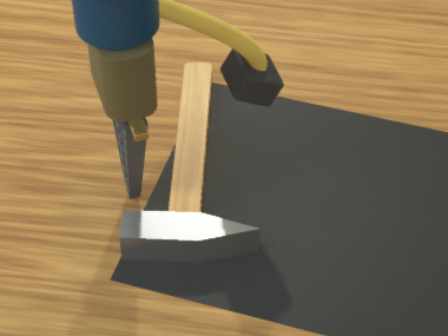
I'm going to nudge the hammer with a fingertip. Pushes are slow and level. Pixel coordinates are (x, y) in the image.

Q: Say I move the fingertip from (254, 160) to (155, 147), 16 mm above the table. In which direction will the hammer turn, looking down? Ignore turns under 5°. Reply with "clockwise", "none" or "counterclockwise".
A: counterclockwise
